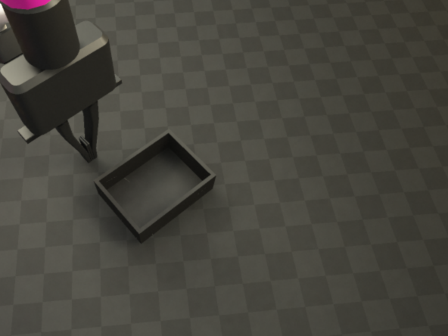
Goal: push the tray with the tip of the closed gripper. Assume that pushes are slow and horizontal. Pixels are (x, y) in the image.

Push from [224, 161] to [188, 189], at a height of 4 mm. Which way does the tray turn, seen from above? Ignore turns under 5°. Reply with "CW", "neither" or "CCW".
CW
